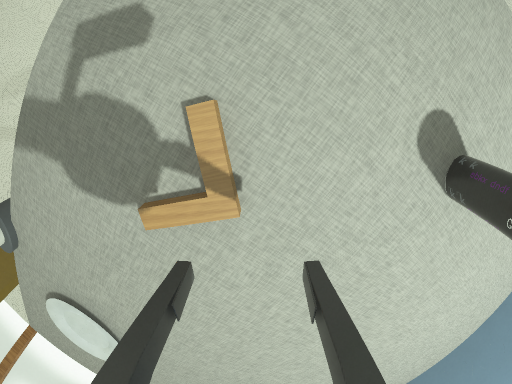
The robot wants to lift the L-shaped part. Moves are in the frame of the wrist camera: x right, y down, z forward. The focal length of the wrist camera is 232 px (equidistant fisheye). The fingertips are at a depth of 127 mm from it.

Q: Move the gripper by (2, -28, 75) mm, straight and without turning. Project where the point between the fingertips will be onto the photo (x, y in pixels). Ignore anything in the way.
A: (252, 211)

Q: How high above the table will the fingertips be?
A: 10 mm

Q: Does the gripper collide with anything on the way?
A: Yes.
